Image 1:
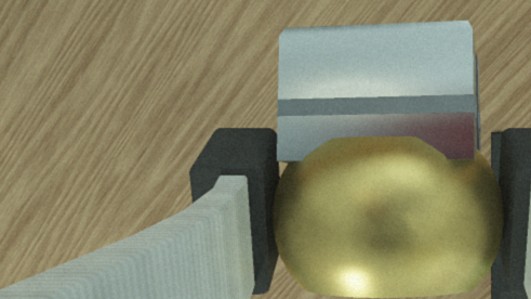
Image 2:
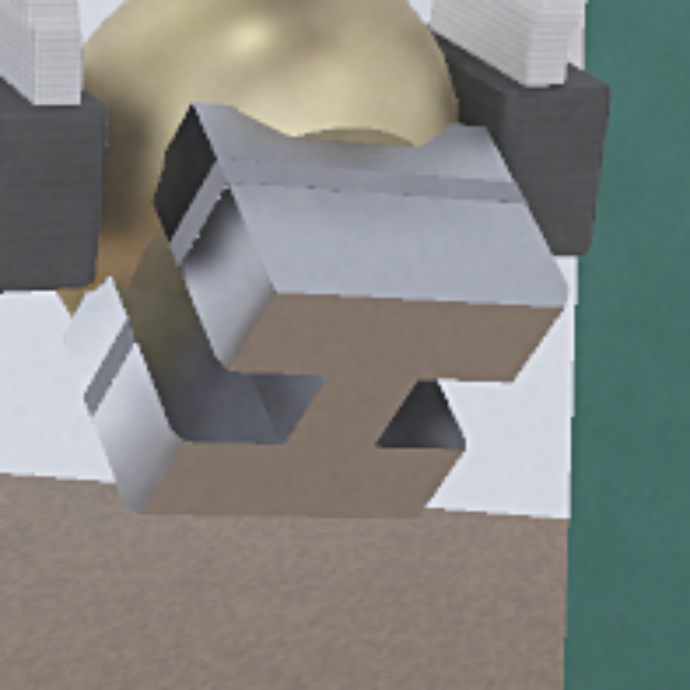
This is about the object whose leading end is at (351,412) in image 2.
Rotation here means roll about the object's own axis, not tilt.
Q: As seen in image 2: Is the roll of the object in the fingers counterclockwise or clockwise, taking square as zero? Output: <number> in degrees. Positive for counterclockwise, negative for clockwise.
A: -9
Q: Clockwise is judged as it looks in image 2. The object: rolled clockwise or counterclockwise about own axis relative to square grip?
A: Clockwise
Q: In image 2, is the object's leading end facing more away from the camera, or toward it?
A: Toward
